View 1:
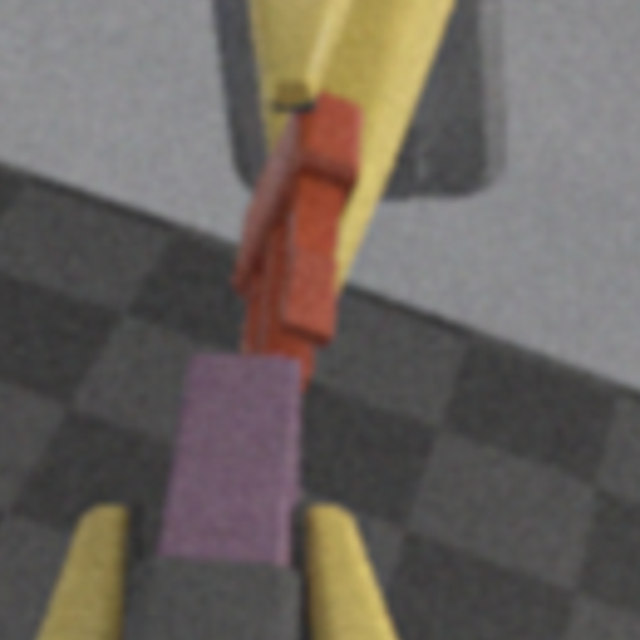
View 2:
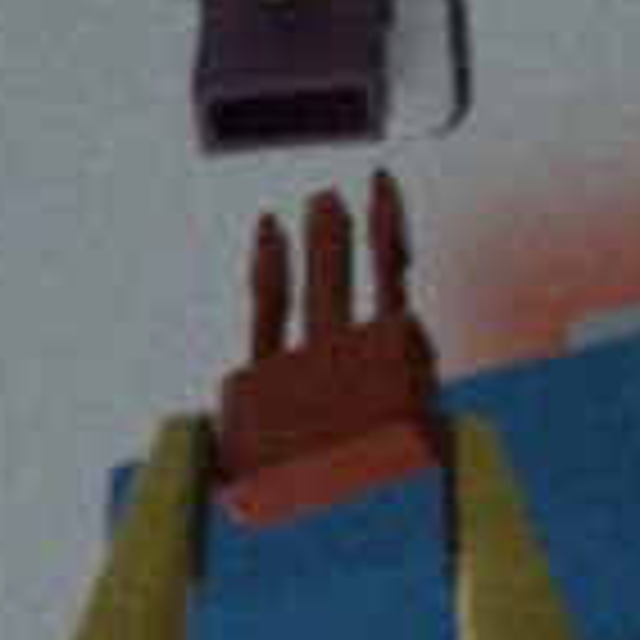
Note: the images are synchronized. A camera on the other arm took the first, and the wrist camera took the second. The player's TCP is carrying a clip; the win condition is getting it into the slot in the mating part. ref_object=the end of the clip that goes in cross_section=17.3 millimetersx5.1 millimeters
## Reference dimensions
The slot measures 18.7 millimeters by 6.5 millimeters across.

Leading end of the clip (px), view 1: (280, 386)
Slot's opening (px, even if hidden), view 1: (244, 450)
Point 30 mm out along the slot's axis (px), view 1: (266, 271)
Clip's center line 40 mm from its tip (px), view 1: (301, 181)
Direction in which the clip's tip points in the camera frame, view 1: [-0.09, 0.68, -0.73]
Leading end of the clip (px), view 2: (330, 207)
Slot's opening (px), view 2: (288, 115)
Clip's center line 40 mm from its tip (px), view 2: (327, 446)
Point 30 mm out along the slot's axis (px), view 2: (280, 263)
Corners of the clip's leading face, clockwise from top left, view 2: (257, 215), (384, 163), (404, 199), (277, 249)
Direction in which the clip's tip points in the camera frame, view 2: [-0.01, -0.70, 0.72]
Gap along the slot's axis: 16.6 mm
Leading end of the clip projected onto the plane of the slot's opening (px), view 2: (331, 128)
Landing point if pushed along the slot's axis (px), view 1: (269, 492)
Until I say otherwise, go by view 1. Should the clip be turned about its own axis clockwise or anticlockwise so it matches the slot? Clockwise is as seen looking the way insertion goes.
Clockwise
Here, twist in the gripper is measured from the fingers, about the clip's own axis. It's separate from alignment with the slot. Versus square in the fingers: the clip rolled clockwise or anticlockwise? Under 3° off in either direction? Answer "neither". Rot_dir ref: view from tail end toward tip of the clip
Anticlockwise
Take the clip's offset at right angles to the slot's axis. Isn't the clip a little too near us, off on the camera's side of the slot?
No
